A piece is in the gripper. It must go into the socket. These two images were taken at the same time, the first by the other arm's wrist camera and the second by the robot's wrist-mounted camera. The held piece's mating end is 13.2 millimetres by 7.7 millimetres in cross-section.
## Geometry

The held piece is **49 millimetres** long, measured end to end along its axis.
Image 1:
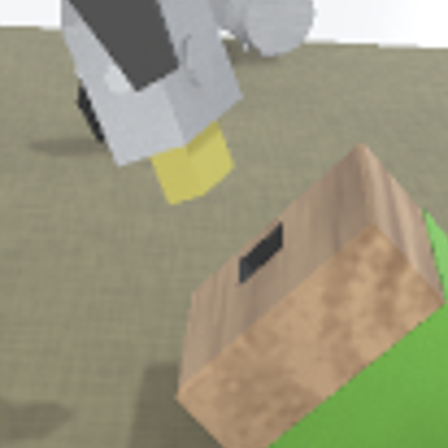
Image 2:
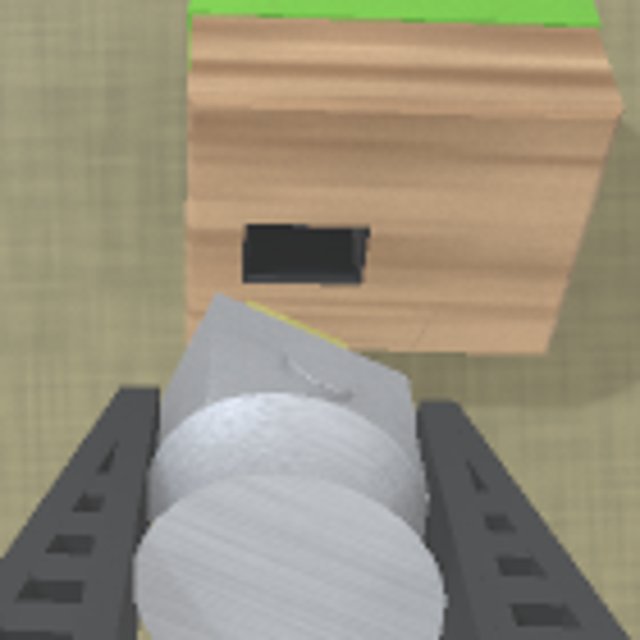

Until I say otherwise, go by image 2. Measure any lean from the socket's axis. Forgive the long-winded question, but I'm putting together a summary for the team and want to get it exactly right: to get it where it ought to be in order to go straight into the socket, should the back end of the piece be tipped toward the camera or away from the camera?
Away
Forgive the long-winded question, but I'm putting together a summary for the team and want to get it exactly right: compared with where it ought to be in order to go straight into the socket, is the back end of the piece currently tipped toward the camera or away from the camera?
Toward
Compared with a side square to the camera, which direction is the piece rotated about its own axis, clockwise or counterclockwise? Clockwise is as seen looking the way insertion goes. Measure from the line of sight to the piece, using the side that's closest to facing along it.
Clockwise
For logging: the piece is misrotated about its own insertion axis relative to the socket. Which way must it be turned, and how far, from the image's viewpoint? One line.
counterclockwise 23.1 degrees
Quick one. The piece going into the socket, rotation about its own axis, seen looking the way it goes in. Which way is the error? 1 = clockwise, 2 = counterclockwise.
1
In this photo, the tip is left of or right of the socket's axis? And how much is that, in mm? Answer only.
Left, 3.1 mm
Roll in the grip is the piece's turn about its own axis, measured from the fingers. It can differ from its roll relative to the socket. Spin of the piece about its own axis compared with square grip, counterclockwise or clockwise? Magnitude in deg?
Clockwise, 23.0 degrees
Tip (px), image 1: (202, 186)
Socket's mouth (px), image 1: (260, 254)
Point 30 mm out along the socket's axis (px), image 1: (149, 132)
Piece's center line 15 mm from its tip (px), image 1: (171, 107)
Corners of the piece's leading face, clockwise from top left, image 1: (170, 204), (200, 178), (233, 168), (204, 194)
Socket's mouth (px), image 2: (304, 255)
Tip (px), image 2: (282, 345)
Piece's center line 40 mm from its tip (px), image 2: (287, 535)
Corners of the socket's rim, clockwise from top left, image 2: (249, 227), (364, 231), (356, 281), (246, 278)
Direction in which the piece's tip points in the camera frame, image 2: [0.03, -0.42, 0.91]
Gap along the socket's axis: 16.0 mm
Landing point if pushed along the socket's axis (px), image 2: (280, 255)
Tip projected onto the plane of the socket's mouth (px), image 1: (259, 249)
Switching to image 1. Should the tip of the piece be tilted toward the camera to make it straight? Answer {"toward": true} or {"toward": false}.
{"toward": true}
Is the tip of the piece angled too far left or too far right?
Too far left
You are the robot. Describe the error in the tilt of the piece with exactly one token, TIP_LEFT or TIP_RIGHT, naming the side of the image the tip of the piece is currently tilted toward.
TIP_LEFT
